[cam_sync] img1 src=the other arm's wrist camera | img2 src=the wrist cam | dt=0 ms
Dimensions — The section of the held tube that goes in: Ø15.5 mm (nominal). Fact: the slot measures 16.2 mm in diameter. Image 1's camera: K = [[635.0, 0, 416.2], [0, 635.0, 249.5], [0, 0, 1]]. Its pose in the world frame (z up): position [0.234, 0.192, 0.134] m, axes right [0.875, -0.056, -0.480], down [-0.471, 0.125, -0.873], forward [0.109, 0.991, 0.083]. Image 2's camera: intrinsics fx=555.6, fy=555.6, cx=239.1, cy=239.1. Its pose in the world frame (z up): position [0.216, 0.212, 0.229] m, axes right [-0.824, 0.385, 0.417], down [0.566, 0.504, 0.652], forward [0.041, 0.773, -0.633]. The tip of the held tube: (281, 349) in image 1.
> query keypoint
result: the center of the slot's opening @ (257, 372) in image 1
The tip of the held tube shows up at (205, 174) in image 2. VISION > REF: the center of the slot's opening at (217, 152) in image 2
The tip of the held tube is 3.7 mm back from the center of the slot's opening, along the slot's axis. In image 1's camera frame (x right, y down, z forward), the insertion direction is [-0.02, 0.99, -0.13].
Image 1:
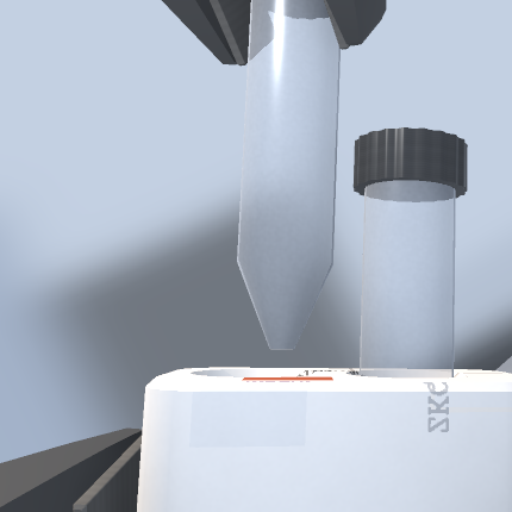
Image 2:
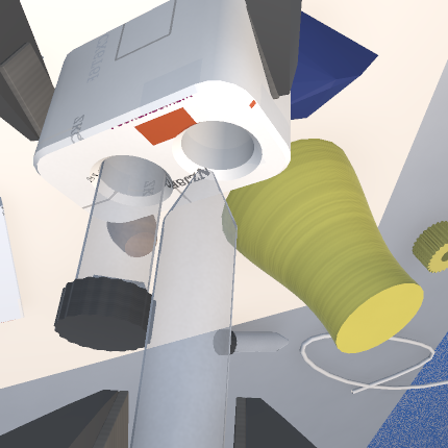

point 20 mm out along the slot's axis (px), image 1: (263, 246)
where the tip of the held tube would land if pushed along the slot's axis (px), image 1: (280, 372)
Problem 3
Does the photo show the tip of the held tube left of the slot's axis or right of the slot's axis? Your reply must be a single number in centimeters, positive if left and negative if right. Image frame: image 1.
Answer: -0.37
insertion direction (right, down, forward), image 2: [0.05, -0.85, 0.53]
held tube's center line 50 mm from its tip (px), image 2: (182, 401)
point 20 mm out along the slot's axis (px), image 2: (210, 229)
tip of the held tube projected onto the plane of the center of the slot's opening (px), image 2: (206, 161)
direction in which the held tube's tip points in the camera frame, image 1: [-0.02, 0.99, -0.13]
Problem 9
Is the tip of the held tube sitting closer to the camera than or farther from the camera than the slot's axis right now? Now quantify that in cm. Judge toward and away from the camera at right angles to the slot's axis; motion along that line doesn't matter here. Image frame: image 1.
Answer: farther, 0.13 cm
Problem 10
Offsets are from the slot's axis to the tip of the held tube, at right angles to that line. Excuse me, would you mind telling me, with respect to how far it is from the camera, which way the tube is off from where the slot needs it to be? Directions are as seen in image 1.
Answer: Too far from the camera
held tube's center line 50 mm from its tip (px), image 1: (295, 53)
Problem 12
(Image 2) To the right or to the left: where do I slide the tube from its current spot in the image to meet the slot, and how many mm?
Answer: To the right, 2.1 mm
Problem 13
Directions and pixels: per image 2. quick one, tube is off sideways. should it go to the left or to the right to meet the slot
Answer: to the right
